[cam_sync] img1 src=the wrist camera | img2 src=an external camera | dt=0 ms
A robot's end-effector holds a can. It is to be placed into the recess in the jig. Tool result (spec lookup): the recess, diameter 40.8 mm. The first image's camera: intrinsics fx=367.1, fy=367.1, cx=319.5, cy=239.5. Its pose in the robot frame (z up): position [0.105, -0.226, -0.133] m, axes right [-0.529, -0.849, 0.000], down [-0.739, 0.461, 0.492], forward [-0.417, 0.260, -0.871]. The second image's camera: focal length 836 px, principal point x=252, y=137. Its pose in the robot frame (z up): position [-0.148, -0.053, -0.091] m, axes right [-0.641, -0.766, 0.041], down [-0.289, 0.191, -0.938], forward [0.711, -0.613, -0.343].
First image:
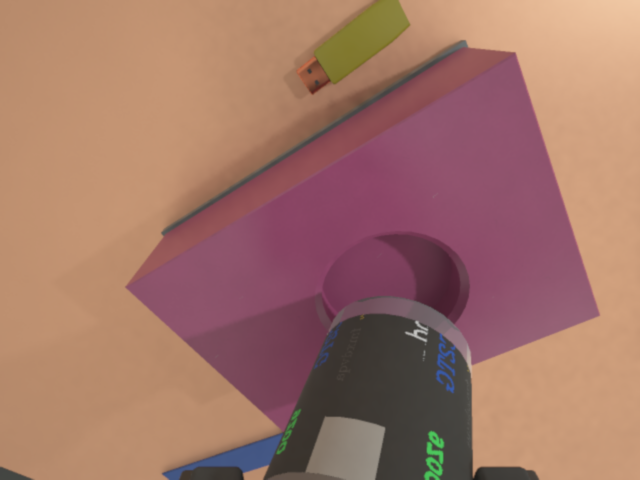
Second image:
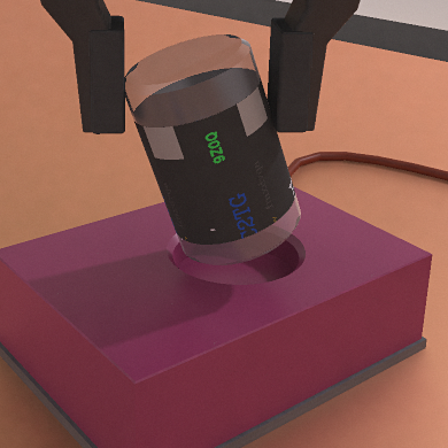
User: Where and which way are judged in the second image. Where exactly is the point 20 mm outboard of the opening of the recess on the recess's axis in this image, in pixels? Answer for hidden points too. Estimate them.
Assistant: x=238, y=192
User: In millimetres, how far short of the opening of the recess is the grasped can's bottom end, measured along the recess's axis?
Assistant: 10.4 mm
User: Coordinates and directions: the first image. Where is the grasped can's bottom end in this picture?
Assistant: x=397, y=346
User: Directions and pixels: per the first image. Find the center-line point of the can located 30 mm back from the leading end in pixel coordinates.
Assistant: x=375, y=448
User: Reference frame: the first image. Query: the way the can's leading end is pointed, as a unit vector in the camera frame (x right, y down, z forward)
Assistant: [0.32, -0.49, 0.81]
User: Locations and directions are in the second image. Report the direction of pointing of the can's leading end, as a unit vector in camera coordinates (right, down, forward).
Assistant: [0.28, 0.88, 0.39]
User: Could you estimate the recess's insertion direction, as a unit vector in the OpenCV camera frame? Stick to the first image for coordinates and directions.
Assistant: [0.00, -0.49, 0.87]
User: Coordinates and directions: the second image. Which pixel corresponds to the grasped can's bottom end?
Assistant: x=242, y=232
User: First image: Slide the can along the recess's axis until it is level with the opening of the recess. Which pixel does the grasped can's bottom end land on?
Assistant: x=390, y=321
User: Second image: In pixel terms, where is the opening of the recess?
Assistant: x=236, y=249
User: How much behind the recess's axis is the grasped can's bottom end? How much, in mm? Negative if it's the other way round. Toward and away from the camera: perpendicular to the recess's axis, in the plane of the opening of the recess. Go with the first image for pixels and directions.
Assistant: 8.4
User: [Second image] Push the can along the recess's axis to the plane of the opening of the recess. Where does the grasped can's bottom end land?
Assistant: x=241, y=262
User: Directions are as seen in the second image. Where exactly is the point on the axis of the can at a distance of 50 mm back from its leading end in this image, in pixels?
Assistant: x=193, y=86
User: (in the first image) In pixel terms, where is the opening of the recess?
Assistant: x=391, y=298
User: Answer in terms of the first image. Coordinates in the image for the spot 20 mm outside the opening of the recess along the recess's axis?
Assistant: x=405, y=350
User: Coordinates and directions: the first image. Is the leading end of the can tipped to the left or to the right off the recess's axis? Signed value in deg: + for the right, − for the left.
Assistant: 18.5
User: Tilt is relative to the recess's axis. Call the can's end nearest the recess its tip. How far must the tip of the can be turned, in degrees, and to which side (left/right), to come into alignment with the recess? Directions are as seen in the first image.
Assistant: 18.5 degrees, left
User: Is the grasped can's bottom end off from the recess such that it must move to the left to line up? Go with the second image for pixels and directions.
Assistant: yes
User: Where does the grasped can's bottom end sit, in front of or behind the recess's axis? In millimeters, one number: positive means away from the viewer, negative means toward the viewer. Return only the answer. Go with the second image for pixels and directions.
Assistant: -8.4
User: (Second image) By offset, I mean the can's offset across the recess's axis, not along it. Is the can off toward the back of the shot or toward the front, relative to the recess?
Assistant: Toward the front
